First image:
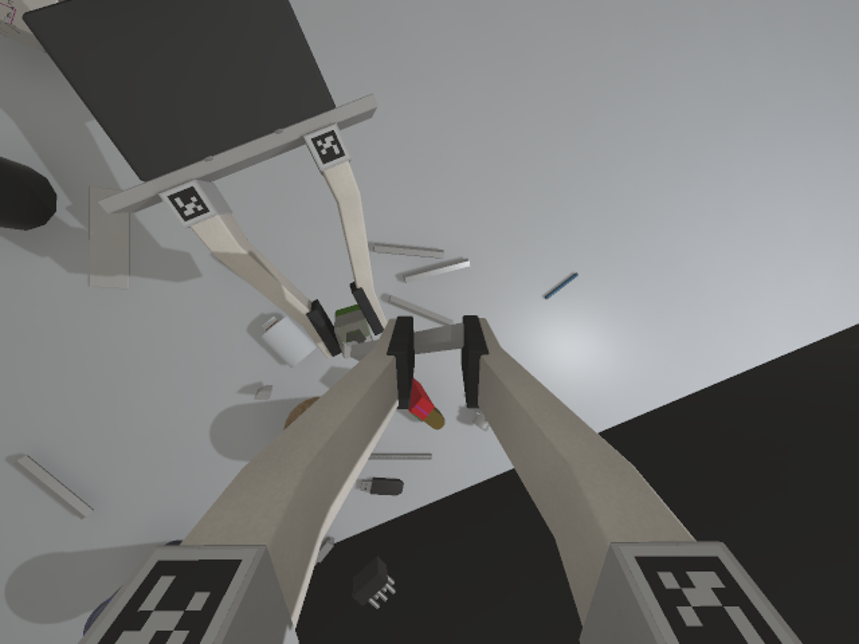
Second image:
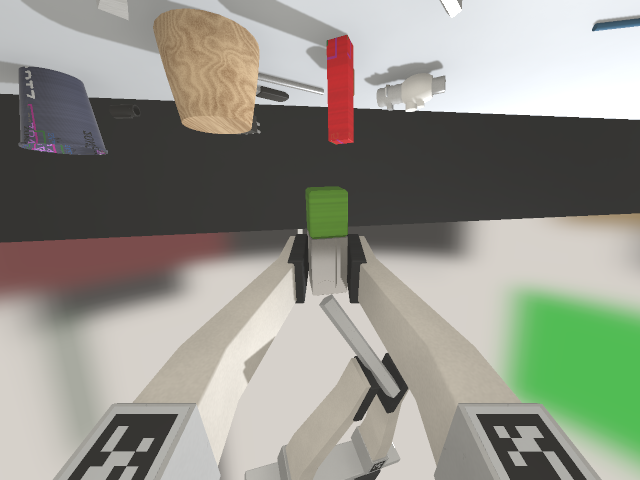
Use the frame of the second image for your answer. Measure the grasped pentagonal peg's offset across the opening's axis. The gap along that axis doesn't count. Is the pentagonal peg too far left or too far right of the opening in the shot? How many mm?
Left, 0.9 mm
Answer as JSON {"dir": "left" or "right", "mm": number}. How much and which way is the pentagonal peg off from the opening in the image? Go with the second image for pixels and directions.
{"dir": "left", "mm": 0.9}
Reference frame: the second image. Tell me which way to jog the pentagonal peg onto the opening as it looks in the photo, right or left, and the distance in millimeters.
Right, 0.9 millimeters
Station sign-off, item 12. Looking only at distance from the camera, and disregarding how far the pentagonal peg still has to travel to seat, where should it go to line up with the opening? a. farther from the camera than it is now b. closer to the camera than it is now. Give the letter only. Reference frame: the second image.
b
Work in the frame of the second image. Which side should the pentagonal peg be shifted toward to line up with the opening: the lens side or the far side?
the lens side
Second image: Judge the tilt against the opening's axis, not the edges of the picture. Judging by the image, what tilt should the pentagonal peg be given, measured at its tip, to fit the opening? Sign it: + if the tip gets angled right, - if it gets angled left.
33.4°
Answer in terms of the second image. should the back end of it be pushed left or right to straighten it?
left
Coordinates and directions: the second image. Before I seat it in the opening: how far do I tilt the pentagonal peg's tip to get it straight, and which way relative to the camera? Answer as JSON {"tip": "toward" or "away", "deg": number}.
{"tip": "toward", "deg": 7.0}
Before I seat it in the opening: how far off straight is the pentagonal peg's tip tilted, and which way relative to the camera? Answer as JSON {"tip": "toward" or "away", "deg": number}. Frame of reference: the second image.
{"tip": "away", "deg": 7.0}
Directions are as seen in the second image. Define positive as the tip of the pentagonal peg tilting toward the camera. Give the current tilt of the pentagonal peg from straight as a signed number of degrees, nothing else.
-7.0
